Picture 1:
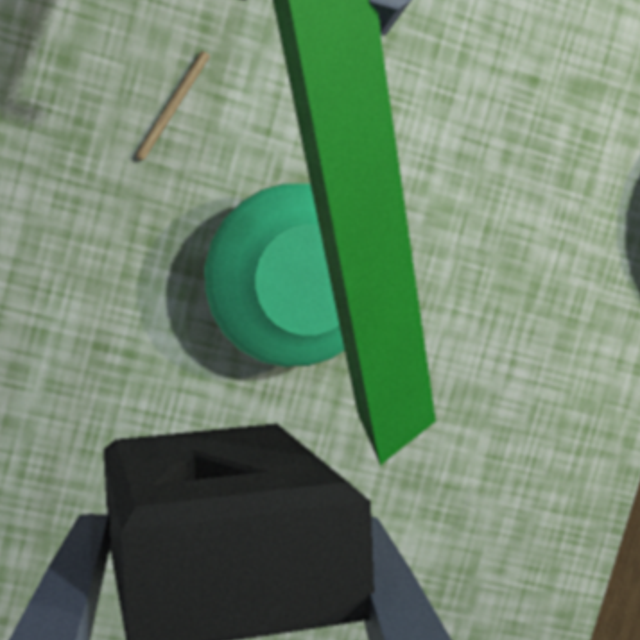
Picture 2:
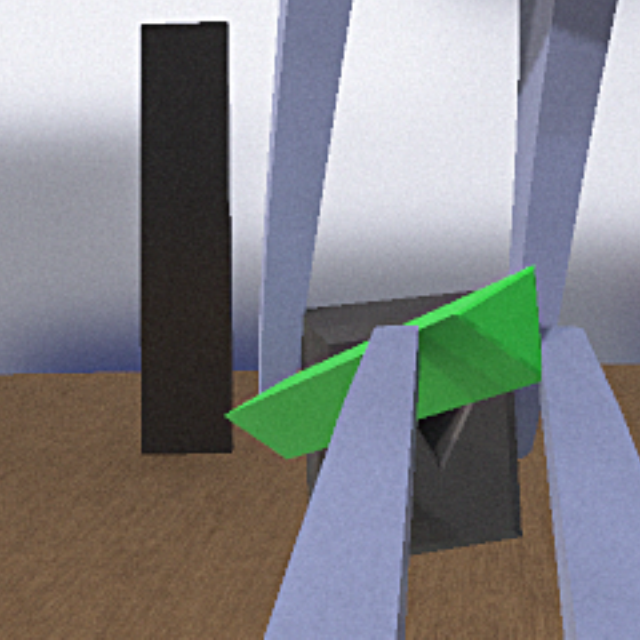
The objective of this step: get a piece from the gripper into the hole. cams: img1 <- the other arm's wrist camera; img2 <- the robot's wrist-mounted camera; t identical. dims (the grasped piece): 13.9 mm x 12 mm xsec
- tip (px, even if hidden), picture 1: [391, 435]
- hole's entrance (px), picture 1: [204, 467]
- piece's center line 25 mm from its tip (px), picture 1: [369, 315]
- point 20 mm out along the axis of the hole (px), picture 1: [198, 351]
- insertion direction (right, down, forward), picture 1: [0.05, 1.00, 0.06]
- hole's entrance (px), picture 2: [438, 410]
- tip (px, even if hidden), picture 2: [266, 417]
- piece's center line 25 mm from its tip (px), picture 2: [322, 394]
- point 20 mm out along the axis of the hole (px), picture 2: [468, 443]
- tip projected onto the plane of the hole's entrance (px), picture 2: [264, 412]
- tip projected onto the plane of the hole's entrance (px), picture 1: [392, 454]

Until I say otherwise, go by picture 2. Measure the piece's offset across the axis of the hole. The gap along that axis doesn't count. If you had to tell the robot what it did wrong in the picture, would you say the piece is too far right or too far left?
I'd say it's too far left.

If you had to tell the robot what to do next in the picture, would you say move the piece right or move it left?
I'd say move it right.

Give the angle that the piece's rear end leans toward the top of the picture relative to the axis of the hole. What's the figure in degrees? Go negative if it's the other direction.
21.8

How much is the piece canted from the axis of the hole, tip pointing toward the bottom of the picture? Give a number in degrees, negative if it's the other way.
21.8

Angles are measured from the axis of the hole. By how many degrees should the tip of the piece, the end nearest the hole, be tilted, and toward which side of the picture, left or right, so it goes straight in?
15.2° to the right

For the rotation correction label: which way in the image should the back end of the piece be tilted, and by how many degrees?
Left, 15.2°

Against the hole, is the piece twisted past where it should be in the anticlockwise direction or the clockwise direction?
anticlockwise

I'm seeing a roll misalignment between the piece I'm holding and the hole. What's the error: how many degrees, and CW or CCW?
20.1° CCW

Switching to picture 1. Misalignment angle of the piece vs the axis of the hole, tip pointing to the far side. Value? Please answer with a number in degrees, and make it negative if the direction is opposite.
25.6

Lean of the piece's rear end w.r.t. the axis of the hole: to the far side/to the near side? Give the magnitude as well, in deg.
25.6° to the near side

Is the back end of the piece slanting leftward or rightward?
It slants leftward.

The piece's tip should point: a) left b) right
a
